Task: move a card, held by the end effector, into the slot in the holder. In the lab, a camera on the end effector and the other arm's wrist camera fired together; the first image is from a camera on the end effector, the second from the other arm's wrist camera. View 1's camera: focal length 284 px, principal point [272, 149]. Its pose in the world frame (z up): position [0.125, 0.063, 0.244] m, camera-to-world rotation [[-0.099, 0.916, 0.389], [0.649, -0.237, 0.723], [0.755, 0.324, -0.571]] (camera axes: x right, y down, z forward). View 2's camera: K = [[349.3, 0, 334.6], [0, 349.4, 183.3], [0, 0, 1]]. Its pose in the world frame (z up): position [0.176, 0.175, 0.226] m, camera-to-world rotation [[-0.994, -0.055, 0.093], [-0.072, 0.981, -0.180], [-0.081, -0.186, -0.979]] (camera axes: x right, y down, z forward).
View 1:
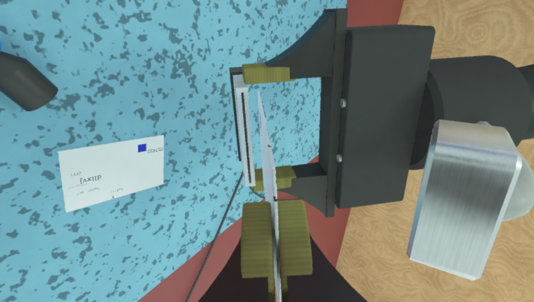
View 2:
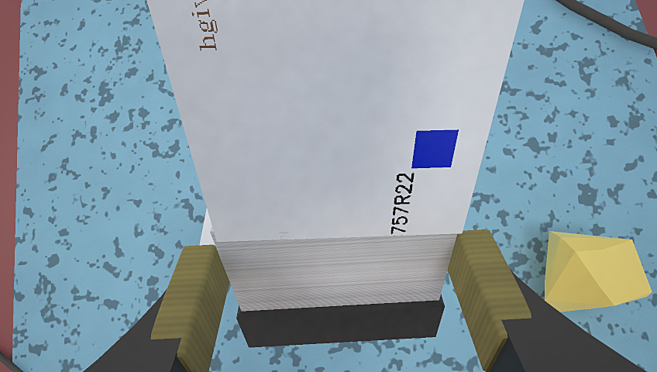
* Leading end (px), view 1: [261, 139]
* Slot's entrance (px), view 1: [246, 141]
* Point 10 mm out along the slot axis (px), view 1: [248, 148]
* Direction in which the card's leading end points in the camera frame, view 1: [-0.09, -0.40, 0.91]
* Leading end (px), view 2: [340, 236]
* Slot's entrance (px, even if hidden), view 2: [335, 214]
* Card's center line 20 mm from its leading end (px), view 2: [339, 159]
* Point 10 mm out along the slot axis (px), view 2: [333, 182]
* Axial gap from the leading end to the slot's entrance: 0.9 mm
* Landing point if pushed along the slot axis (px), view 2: [340, 239]
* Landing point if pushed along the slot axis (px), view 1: [261, 138]
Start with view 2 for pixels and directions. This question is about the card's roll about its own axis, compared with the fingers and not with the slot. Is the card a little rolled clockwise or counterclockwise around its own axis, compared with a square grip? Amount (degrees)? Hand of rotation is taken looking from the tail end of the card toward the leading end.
0°
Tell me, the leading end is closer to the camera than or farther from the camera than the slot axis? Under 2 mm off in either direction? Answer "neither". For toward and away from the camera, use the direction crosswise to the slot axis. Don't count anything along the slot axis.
Closer
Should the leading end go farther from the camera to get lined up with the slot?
Yes
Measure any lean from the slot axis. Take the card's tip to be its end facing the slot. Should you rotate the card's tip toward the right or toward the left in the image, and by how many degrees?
Toward the right, 2°
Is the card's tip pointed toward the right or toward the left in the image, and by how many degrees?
Toward the left, 2°
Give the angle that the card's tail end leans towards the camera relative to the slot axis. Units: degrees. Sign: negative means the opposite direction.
-5
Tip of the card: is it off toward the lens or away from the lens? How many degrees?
Toward the lens, 5°
